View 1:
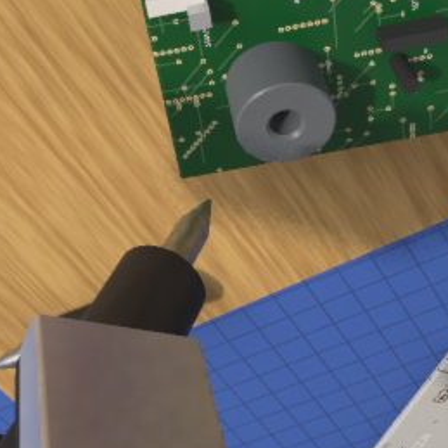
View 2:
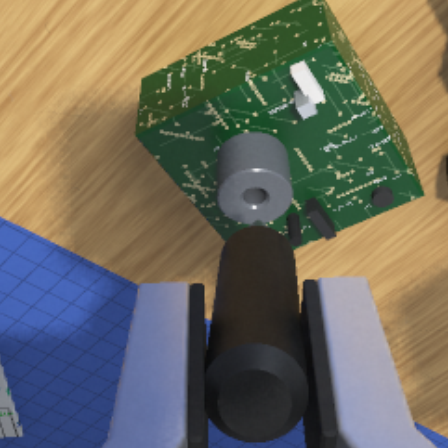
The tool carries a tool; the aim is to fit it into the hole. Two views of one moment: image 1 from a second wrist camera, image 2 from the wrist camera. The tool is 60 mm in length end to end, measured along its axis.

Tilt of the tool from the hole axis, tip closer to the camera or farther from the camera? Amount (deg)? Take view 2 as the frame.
26° farther
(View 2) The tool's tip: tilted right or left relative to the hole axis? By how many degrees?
2° right
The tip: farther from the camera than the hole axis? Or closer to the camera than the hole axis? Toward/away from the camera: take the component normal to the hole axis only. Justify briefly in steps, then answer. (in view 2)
View 2: tip at [258, 221], hole at [255, 198]
View 1: tip at [209, 200], hole at [286, 125]
Let g be the gap along the axis, d the offset away from view 2's camera, and s the offset to the right in view 2
s ≈ 0.4 mm
In view 2 it looks 4.3 mm out along the axis: 0.69 g + 0.72 d = 4.3
In view 1 it looks -13.7 mm across the axis (right is positive): 0.84 d + 0.55 s = -13.7
Solving: g = 23.5 mm, d = -16.6 mm
Answer: closer
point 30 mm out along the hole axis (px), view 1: [325, 252]
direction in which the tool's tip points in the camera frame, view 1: [0.44, -0.48, 0.76]
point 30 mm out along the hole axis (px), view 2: [263, 308]
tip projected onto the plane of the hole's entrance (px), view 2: [252, 141]
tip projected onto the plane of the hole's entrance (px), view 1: [193, 106]
